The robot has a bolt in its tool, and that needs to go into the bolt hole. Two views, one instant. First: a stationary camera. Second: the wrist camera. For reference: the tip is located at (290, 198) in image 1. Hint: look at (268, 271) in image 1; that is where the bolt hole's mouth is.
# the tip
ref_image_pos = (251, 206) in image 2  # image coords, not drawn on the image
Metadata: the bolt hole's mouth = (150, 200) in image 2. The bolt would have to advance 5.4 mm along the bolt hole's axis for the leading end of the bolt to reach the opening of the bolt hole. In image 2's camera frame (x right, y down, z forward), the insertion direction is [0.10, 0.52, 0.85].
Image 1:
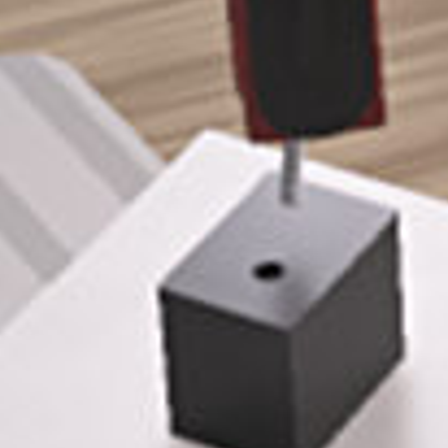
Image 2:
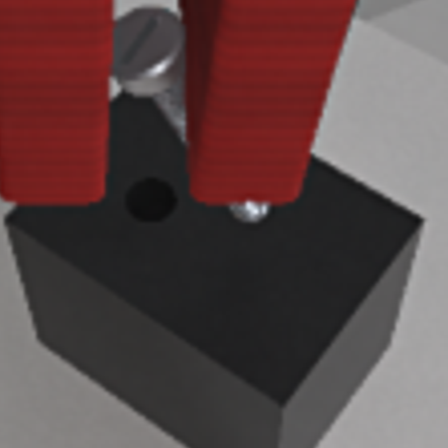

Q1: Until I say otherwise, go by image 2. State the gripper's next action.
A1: Swing the bolt's top 18° right and 3° to the far side, pivoting on its tip. Move the bolt 0.0083 m left and 0.0040 m to the far side. Then slide it straight in.
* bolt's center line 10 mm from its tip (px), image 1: (292, 155)
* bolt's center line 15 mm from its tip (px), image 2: (191, 117)
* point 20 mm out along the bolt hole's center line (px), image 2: (138, 62)
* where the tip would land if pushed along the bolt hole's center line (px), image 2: (249, 239)
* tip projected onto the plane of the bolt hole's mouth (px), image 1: (292, 230)
